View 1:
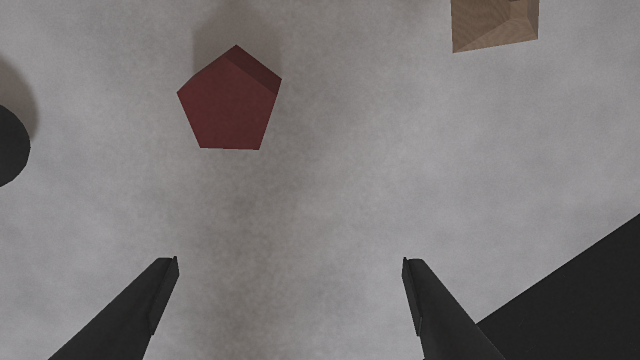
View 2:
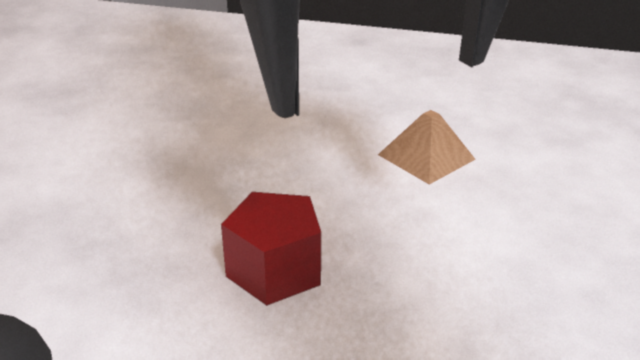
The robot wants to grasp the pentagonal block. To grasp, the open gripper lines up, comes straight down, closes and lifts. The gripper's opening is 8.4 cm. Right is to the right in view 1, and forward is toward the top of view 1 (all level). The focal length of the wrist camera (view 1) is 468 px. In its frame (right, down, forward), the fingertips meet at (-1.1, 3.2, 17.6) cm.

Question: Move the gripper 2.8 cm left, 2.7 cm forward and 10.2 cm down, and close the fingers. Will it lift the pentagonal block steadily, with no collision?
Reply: Yes.

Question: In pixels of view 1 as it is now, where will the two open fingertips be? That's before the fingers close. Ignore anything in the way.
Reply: (172, 112) and (325, 113)
